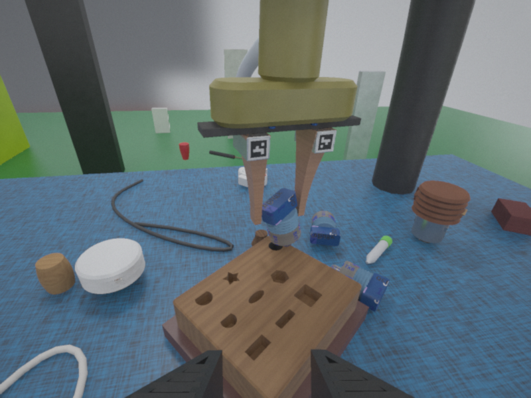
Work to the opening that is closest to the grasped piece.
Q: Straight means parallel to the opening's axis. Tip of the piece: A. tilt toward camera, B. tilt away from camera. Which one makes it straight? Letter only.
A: A
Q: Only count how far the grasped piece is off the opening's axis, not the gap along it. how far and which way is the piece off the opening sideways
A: 11 mm right
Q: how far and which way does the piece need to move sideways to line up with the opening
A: 11 mm left
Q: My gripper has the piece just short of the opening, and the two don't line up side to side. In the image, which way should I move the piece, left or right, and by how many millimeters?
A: Left, 11 mm
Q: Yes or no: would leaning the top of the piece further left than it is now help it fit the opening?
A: no
